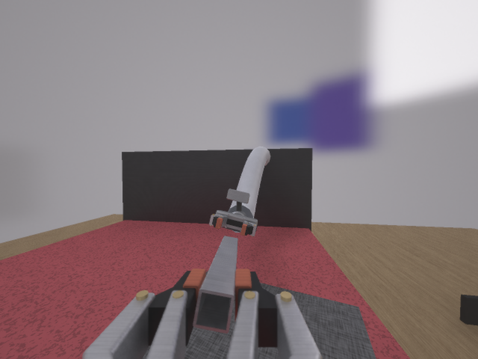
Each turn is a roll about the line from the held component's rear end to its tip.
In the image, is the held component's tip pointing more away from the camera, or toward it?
Away

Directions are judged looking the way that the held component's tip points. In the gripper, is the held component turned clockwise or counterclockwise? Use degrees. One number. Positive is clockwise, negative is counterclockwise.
10
